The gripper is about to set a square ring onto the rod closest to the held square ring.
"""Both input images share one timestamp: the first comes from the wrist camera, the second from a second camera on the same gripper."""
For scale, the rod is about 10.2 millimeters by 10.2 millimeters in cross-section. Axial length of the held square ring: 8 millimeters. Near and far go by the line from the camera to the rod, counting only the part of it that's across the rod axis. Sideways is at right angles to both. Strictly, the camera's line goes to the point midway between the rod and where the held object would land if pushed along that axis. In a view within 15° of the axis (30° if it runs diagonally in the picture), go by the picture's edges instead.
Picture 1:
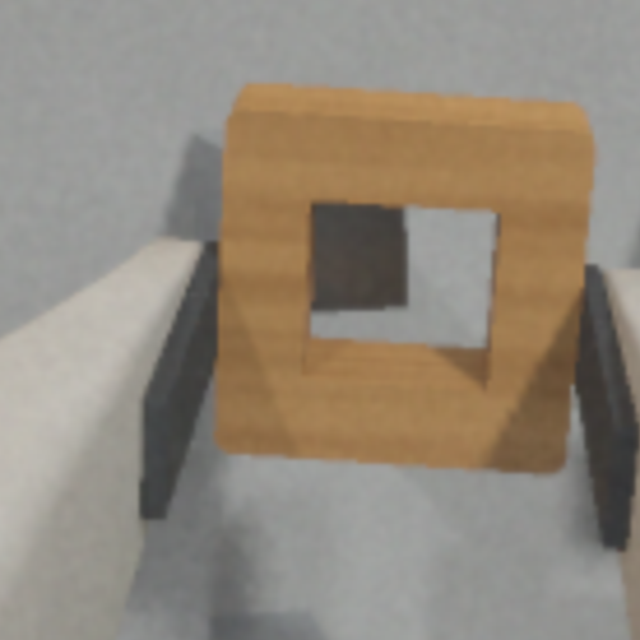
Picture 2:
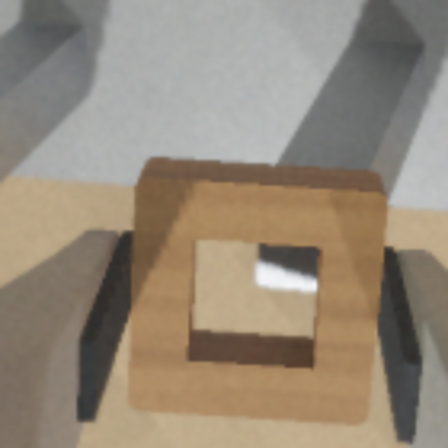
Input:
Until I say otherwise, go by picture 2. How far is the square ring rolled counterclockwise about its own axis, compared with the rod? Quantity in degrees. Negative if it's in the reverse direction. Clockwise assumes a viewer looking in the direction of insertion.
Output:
-4
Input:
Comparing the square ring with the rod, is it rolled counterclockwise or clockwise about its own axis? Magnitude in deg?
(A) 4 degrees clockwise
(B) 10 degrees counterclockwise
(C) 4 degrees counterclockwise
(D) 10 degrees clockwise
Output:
A
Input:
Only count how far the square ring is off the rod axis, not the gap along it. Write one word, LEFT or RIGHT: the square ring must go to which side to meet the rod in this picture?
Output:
RIGHT
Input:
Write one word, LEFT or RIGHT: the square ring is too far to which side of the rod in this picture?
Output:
LEFT
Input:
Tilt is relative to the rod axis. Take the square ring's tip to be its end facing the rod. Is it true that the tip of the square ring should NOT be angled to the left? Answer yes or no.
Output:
yes
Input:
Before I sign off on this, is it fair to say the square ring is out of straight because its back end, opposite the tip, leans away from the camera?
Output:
No
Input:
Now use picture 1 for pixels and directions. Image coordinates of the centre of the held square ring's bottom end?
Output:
(402, 258)
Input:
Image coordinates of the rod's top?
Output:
(337, 241)
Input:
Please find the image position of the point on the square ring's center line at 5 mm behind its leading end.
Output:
(401, 281)
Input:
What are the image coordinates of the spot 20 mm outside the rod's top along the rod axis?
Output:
(393, 277)
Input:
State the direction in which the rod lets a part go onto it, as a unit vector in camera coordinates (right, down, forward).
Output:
[-0.19, -0.15, 0.97]
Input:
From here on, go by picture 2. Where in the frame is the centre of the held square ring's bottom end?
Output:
(256, 276)
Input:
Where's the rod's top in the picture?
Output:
(304, 246)
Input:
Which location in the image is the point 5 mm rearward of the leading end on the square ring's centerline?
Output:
(255, 292)
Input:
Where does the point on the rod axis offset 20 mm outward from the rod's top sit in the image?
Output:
(257, 343)
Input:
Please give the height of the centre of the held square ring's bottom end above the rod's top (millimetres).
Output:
8.2 mm
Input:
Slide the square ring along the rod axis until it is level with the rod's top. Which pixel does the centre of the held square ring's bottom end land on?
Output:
(275, 240)
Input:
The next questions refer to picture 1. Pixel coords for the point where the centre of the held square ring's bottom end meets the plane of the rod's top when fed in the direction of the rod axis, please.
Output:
(379, 245)
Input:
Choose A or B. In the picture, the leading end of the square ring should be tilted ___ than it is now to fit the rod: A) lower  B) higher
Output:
A
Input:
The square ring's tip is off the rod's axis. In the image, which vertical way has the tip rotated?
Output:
Up
